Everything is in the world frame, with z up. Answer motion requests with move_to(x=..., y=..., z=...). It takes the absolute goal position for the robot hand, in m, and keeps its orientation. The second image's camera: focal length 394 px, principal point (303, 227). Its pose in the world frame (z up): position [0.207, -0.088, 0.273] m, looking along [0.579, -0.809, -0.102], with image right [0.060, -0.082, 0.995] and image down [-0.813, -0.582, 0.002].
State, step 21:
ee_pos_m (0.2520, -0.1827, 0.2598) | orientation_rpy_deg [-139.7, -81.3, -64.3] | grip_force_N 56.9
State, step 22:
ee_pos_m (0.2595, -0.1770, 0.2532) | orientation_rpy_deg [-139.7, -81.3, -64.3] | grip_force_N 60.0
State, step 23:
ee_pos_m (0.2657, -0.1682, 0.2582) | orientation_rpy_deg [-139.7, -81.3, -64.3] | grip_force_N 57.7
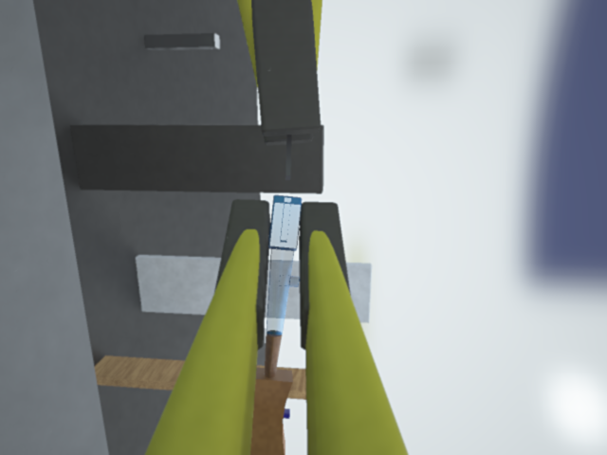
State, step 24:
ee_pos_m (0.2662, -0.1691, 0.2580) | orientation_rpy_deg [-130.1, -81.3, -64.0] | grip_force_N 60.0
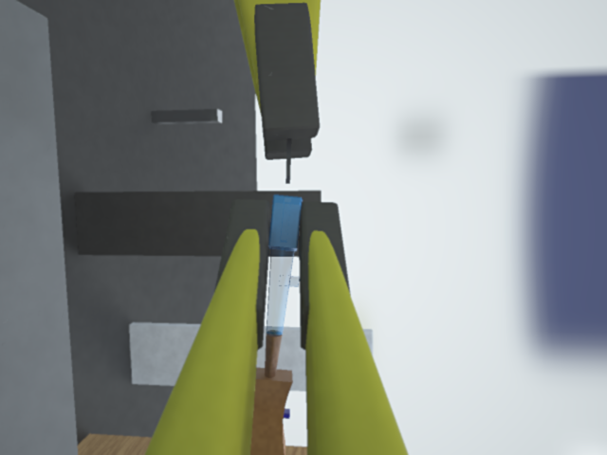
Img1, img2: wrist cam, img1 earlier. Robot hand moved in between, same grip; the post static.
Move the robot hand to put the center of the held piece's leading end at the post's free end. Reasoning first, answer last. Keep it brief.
Now at (0.2662, -0.1691, 0.2580)
Move by (0.0063, 0.0008, -0.0004)
x: 0.2662 + 0.0063 = 0.2725
y: -0.1691 + 0.0008 = -0.1683
z: 0.2580 - 0.0004 = 0.2576
So: move_to(x=0.2725, y=-0.1683, z=0.2576)

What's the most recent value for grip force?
60.0 N

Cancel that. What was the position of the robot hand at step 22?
(0.2595, -0.1770, 0.2532)
